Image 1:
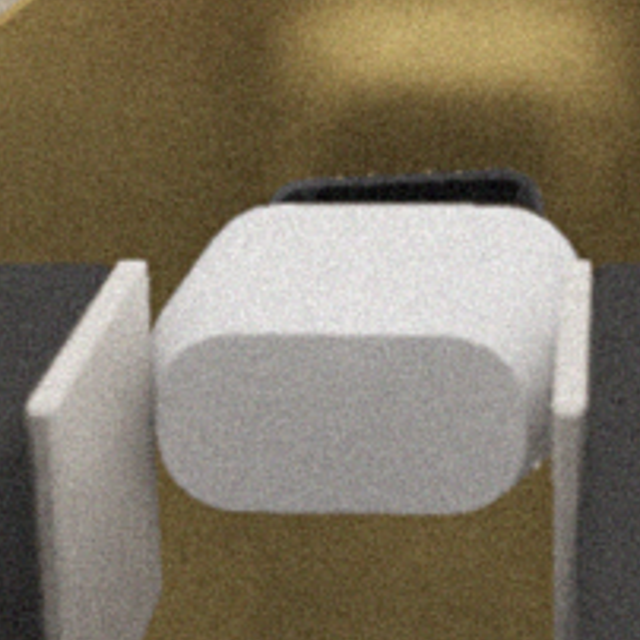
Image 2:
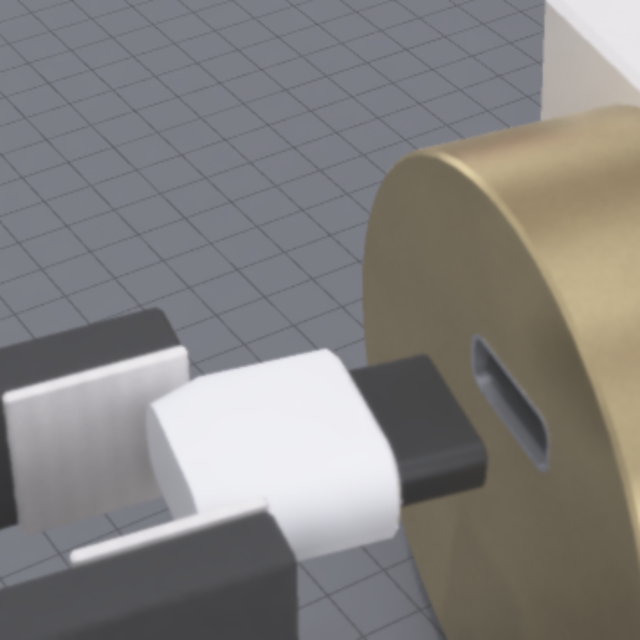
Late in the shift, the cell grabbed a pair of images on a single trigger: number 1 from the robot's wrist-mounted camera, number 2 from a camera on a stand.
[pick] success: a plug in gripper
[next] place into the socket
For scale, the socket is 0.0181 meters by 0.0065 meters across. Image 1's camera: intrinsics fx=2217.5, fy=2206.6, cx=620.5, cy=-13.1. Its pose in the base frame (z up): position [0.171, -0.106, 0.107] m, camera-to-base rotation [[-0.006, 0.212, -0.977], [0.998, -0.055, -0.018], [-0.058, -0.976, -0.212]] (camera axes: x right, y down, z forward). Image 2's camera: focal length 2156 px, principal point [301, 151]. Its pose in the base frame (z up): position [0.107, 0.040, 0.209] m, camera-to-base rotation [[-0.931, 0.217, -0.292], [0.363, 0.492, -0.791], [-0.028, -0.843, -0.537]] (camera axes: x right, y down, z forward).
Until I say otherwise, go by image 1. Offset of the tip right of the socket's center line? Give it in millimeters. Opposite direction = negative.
0.9
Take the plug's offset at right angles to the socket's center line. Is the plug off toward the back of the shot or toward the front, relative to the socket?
Toward the front
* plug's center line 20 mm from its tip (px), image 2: [280, 459]
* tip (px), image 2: [454, 418]
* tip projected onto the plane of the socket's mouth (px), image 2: [515, 401]
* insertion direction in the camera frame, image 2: [0.93, -0.22, 0.29]
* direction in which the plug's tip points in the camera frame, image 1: [0.03, -0.18, 0.98]
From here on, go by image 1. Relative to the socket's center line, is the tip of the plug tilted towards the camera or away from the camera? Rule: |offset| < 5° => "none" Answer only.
none
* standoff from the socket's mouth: 7.3 mm
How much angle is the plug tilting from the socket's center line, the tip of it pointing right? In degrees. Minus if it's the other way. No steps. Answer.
2
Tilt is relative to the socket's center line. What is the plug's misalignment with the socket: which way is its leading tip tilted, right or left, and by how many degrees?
Right, 2 degrees
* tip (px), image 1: [414, 245]
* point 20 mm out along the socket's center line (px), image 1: [374, 329]
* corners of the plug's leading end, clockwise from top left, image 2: [423, 345], [490, 451], [485, 494], [420, 388]
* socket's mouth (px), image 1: [406, 226]
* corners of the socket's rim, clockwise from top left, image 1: [274, 189], [532, 175], [538, 262], [282, 276]
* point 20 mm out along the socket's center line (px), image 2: [341, 448]
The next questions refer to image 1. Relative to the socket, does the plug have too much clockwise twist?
Yes.
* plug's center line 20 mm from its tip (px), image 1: [372, 347]
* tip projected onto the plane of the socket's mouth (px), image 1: [424, 211]
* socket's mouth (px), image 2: [509, 401]
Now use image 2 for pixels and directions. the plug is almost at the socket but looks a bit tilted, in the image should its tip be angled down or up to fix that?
its tip should be angled up.
